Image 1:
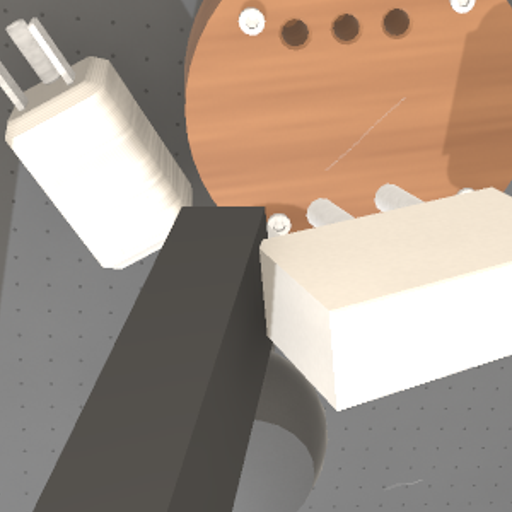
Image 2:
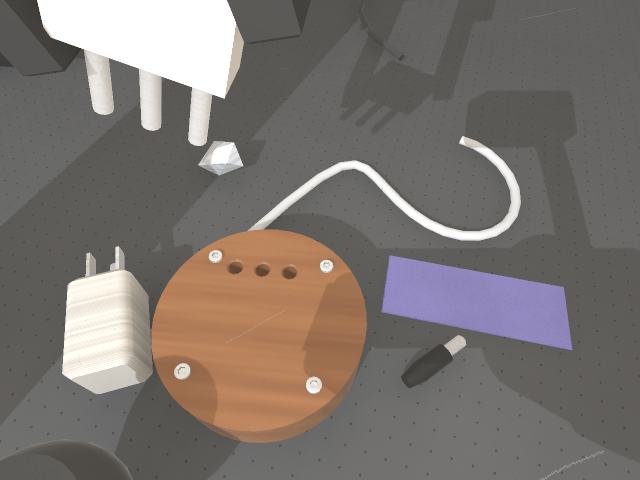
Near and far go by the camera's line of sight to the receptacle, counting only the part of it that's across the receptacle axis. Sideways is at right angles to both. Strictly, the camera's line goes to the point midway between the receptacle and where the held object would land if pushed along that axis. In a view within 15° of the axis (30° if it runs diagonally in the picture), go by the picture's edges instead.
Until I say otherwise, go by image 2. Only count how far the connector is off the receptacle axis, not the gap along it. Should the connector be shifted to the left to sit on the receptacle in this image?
No
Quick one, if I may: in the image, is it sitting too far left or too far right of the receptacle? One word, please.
left
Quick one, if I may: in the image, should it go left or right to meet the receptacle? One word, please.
right
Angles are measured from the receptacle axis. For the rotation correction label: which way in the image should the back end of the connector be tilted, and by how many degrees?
Left, 16.7°
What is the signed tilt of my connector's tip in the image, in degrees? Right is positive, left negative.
-16.7°
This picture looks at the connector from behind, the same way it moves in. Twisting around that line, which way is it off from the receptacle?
Clockwise.
